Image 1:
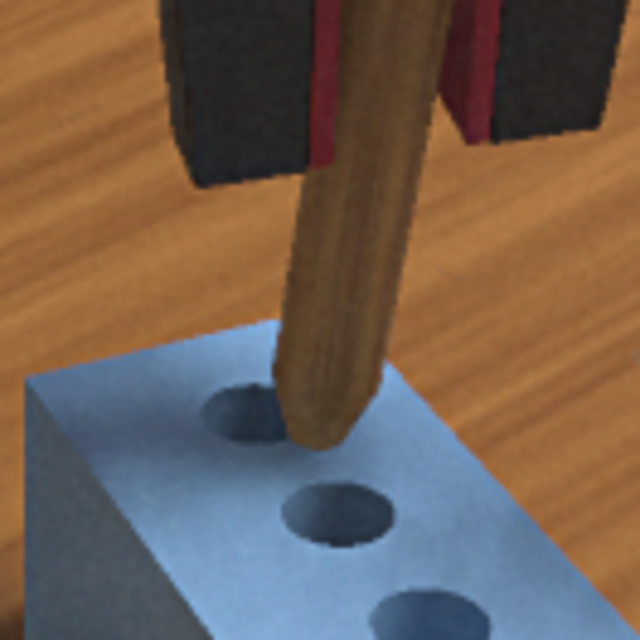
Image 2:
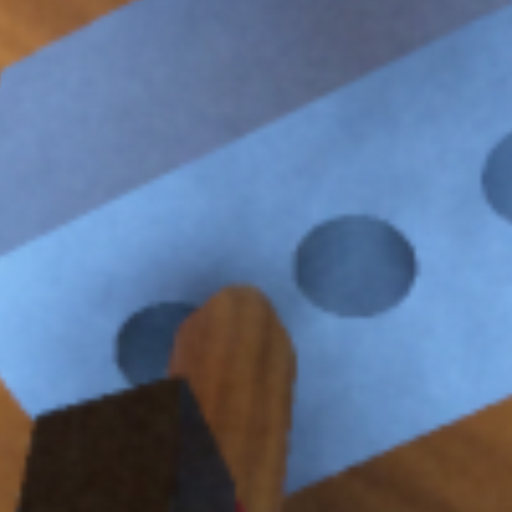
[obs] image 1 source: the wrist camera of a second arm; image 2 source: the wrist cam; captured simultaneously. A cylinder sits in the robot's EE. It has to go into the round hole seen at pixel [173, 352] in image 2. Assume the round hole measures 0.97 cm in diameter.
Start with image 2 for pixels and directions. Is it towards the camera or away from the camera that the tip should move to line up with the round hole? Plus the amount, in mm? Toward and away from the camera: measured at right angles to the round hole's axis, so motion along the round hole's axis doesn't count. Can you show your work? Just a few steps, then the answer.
Image 2: tip at [242, 309], round hole at [173, 352]
Image 1: tip at [315, 436], round hole at [255, 413]
Let g be the gap along the axis, d the offset away from image 2's camera, and s the offset to the right in image 2
s ≈ 5.3 mm
In image 2 it looks -3.4 mm out along the axis: 0.67 g + 0.74 d - 0.02 s = -3.4
In image 1 it looks 5.3 mm across the axis (right is positive): -0.99 d - 0.12 s = 5.3
Solving: g = 1.7 mm, d = -6.0 mm
=> Away, 6.0 mm

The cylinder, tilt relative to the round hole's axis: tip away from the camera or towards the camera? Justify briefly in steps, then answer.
Tip at [242, 309]
10 mm back along its center line: [227, 399]
If it were straight, that would be at [240, 408]
The difference has a component of 7.9 px towards the camera
At about 11.29 px/mm, that's 7.9 / 11.29 = 0.7 mm
Its rear end leans asin(0.7 / 10) = 4° that way, so its tip points away from the camera
=> Away
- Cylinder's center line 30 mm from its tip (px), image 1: [374, 104]
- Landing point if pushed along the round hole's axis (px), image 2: [242, 294]
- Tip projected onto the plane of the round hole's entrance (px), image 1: [314, 453]

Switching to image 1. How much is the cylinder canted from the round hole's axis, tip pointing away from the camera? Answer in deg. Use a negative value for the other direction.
-5

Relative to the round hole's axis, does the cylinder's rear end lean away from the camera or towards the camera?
Away
